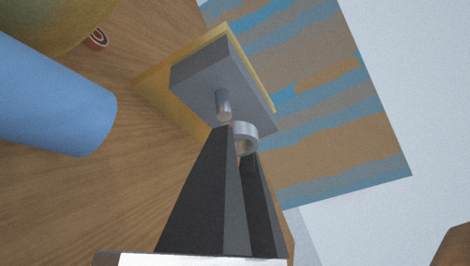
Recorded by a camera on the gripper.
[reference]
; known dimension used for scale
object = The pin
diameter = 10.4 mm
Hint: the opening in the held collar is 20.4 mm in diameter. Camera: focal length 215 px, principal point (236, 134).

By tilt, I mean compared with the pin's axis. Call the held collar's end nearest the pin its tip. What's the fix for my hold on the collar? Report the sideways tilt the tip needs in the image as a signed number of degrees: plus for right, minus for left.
-3°

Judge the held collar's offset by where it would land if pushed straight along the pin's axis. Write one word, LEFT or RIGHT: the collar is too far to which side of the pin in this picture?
RIGHT

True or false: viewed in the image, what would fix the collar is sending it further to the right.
False

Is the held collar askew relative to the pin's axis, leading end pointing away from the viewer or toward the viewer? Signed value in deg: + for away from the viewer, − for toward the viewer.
-4
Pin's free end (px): (224, 116)
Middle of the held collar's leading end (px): (235, 133)
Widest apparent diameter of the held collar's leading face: 45 px
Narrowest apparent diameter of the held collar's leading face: 25 px
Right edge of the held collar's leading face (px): (257, 131)
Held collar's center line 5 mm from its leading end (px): (235, 140)
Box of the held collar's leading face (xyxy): [212, 120, 257, 145]
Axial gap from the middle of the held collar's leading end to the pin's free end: 15.2 mm
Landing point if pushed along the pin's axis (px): (232, 115)
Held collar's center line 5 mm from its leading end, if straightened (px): (235, 140)
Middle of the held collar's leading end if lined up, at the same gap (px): (226, 134)
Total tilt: 5°
